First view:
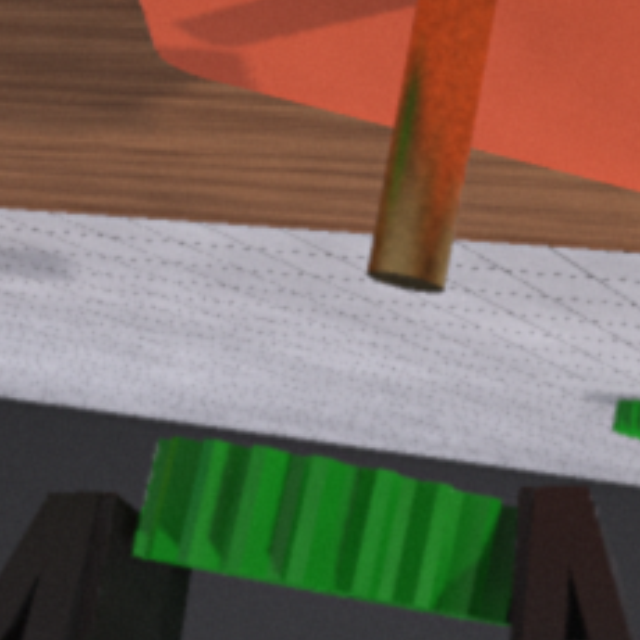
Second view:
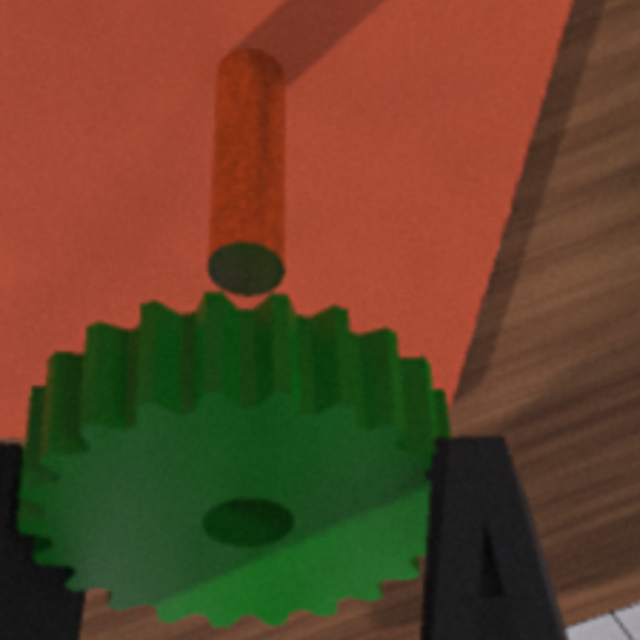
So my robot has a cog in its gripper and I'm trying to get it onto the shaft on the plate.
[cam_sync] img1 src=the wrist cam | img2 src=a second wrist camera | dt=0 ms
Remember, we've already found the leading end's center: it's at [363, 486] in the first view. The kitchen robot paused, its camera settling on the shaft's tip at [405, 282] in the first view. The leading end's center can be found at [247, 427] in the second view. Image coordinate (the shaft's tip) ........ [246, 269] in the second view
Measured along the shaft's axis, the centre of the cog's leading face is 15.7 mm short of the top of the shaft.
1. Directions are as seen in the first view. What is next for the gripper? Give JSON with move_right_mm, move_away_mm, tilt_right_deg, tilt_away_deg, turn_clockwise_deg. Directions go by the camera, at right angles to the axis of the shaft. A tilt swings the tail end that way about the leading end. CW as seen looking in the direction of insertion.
{"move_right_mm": 0.3, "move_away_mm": 0.5, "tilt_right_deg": 2, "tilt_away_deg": 3, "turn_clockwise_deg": 0}
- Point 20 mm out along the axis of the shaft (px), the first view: [357, 543]
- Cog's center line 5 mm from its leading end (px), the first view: [348, 551]
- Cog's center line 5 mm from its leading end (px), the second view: [247, 484]
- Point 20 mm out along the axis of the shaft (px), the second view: [241, 469]
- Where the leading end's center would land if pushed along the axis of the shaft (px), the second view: [250, 274]
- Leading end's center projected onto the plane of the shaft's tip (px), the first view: [401, 280]

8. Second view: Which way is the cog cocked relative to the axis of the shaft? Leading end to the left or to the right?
Left

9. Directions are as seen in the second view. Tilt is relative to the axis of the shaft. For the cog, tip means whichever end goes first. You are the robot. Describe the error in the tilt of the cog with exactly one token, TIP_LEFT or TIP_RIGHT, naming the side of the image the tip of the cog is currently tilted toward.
TIP_LEFT
